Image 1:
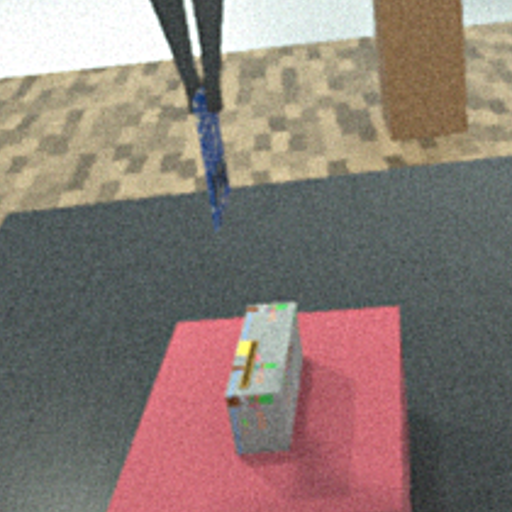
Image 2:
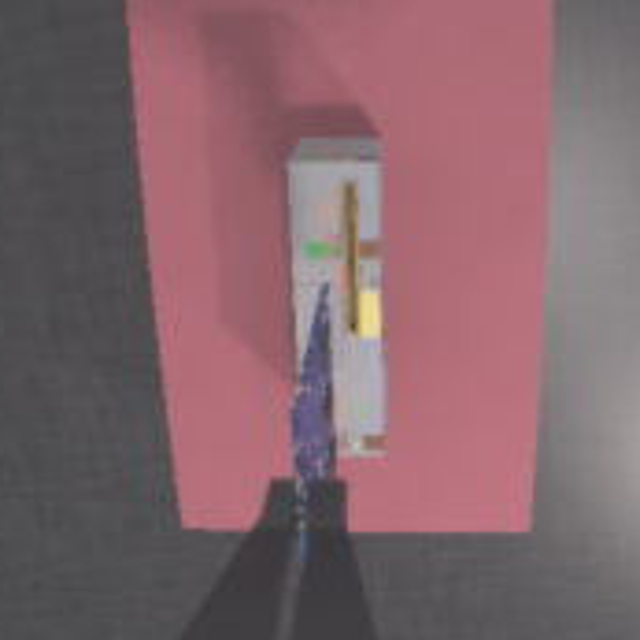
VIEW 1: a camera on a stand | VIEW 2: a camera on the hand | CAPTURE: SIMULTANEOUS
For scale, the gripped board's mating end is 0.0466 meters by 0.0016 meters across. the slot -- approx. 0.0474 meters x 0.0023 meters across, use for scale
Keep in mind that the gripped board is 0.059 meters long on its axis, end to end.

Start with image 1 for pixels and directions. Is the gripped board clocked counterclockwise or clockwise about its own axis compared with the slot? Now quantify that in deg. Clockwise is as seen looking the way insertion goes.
0°
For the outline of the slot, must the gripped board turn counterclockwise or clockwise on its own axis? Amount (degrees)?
0°
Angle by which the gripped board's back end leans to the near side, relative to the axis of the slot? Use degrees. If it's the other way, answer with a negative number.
0
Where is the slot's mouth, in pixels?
(249, 362)
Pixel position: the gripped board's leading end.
(223, 213)
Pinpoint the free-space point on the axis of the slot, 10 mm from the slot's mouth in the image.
(246, 344)
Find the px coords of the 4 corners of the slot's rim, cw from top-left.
(252, 340), (256, 340), (246, 385), (241, 385)
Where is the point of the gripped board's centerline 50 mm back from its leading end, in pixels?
(205, 107)
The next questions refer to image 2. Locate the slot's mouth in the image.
(351, 261)
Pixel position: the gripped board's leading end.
(329, 377)
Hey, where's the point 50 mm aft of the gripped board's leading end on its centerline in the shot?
(307, 496)
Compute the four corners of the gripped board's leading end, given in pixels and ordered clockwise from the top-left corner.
(322, 284), (329, 284), (336, 461), (330, 461)
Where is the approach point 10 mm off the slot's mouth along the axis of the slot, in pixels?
(349, 272)
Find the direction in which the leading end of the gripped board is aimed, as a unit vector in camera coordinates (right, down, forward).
[0.06, -0.40, 0.92]
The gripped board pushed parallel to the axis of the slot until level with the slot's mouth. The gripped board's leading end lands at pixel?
(351, 260)
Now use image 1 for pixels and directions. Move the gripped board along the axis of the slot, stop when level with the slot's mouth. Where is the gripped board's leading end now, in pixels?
(249, 362)
